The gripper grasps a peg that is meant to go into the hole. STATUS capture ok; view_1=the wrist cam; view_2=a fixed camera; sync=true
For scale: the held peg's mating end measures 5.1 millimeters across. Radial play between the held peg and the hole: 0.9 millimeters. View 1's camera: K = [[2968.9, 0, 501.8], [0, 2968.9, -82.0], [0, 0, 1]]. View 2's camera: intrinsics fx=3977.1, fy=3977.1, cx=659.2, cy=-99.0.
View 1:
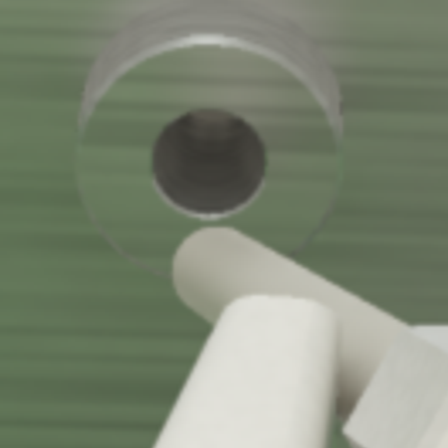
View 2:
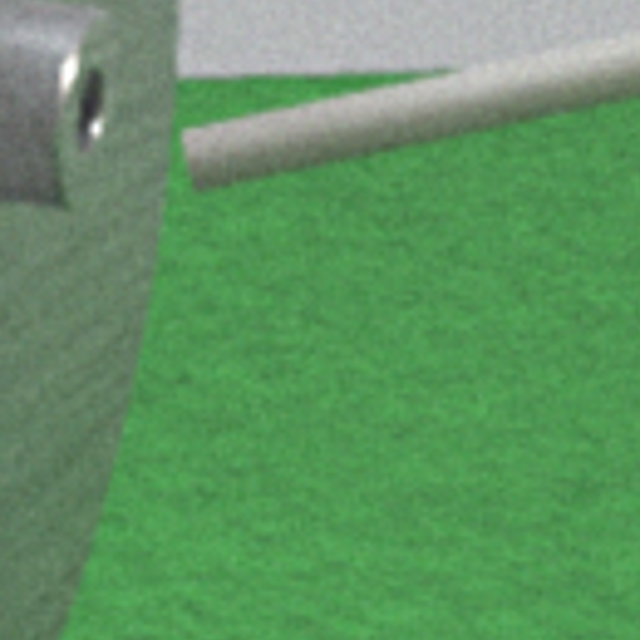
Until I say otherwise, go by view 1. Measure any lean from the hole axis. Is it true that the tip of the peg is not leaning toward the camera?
Yes
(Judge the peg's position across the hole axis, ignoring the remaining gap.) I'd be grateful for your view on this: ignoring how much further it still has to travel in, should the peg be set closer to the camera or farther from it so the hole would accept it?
closer
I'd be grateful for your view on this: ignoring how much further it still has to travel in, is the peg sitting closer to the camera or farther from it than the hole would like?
farther
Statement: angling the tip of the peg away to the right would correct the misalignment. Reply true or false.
true
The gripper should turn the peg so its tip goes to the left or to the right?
So the tip goes to the right.
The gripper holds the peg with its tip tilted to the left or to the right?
The tip is tilted to the left.
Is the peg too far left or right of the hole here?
right
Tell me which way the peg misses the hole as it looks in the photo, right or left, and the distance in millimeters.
Right, 0.8 millimeters
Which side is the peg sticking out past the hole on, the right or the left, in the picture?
right
